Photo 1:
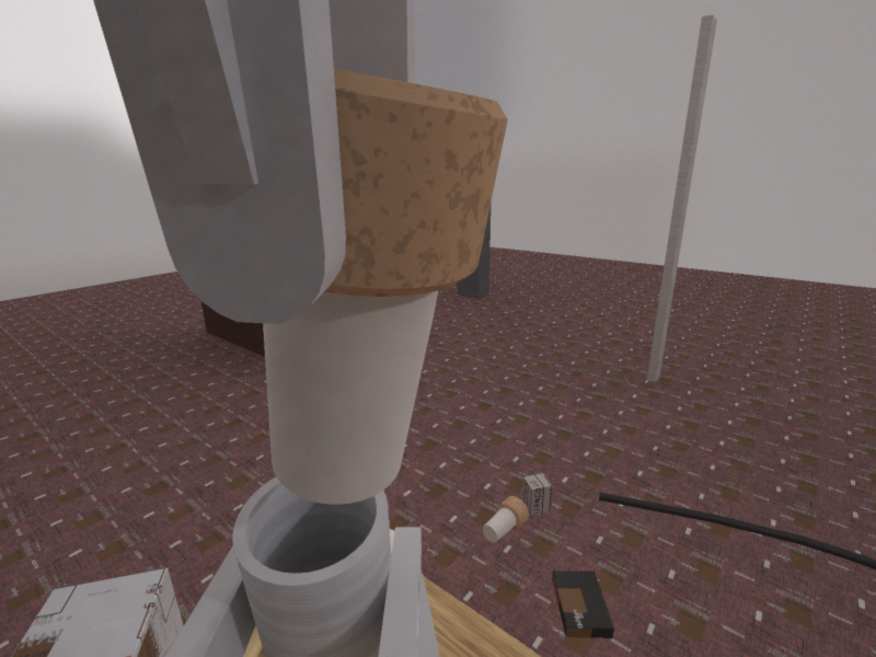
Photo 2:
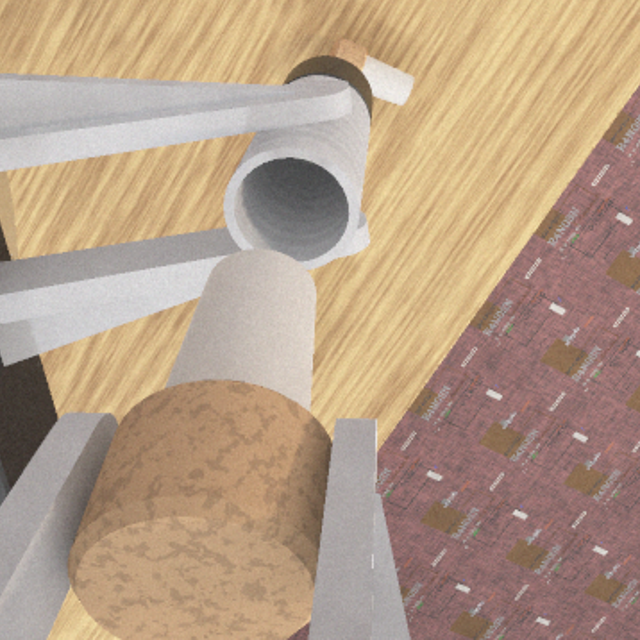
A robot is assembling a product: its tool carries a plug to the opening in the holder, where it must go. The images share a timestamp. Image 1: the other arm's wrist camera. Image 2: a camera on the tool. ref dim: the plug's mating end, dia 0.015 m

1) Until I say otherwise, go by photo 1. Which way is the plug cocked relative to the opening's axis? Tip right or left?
Left

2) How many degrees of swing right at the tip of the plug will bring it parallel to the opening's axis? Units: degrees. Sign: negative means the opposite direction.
+9

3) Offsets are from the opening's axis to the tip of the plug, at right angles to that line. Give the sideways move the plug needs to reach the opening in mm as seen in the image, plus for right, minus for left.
-3.8 mm

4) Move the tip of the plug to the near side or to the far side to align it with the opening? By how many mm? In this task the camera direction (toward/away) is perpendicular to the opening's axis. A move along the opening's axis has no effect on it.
Far side, 4.2 mm

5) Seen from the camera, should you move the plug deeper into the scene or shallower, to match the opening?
Deeper

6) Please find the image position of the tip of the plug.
x=338, y=454

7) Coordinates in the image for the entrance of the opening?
x=313, y=514

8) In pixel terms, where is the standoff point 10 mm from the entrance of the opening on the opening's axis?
x=302, y=452

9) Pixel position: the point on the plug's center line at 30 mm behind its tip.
x=362, y=161

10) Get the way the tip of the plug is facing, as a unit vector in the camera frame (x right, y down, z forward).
[-0.16, 0.89, 0.43]

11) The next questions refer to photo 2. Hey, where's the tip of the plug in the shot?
x=261, y=292

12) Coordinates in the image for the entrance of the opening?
x=291, y=211

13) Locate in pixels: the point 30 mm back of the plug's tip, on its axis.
x=211, y=525

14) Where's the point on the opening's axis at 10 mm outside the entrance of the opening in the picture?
x=280, y=246

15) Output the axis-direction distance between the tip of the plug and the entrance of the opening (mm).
12.2 mm

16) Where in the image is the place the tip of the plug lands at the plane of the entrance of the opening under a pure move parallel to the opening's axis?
x=277, y=245

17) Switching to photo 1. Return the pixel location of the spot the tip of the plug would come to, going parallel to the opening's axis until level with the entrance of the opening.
x=348, y=533
